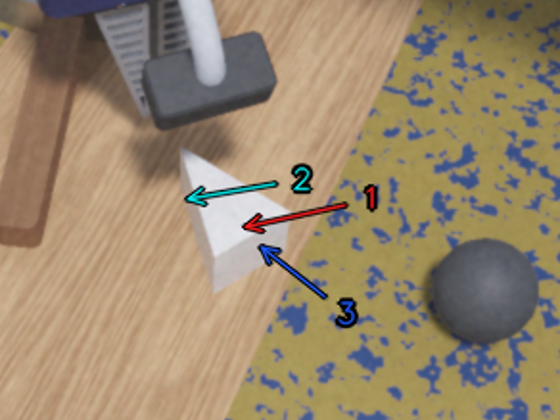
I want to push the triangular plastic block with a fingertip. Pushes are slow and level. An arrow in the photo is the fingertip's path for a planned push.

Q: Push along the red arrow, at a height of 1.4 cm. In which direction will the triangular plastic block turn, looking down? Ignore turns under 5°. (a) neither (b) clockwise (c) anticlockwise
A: b
